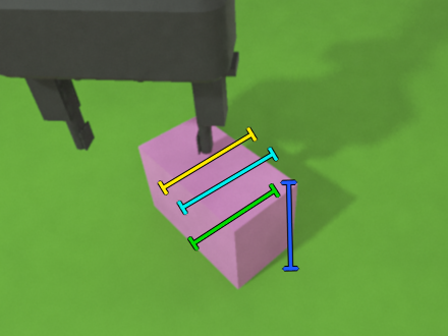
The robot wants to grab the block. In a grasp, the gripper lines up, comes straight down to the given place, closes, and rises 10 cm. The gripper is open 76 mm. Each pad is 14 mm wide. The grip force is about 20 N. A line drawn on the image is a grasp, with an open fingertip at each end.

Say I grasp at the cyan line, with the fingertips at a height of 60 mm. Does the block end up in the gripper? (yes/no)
yes
